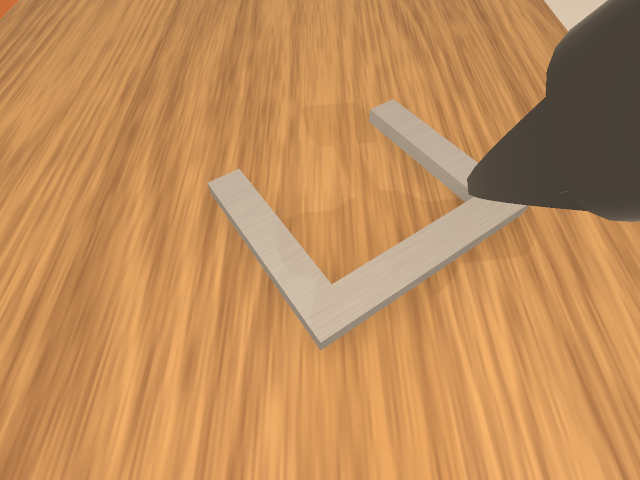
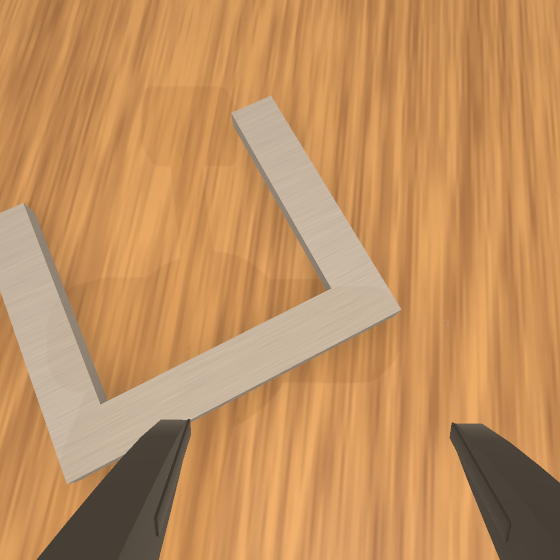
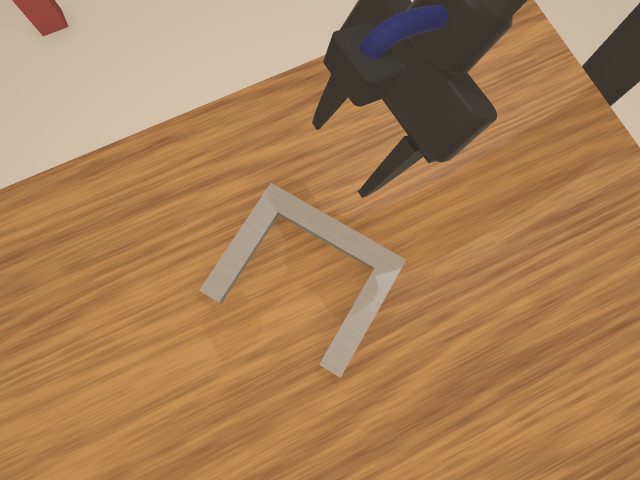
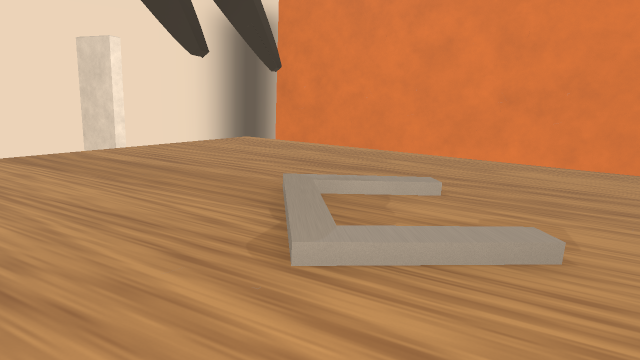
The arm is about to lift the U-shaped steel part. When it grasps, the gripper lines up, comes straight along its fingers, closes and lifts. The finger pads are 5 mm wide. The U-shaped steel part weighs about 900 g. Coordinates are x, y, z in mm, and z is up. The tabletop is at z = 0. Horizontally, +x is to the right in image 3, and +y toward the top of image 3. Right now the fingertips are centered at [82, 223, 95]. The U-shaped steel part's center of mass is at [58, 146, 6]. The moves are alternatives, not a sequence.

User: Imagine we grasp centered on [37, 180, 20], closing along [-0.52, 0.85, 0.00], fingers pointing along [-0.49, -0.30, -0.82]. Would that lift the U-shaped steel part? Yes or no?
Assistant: No

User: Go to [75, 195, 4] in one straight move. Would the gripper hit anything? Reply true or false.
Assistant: true
